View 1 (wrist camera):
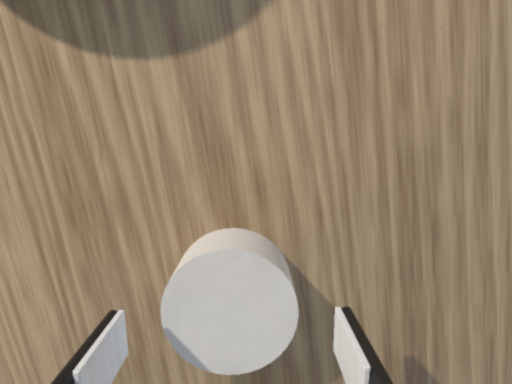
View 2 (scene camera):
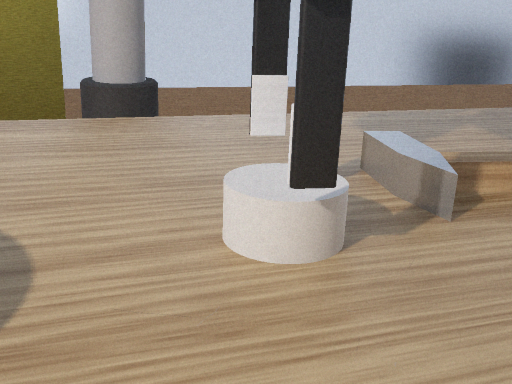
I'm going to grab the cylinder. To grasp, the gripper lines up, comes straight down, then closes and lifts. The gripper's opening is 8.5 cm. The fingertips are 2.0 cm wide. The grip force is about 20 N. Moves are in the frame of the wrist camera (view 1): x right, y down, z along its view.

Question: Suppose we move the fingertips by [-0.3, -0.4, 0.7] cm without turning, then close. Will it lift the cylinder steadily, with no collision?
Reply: No
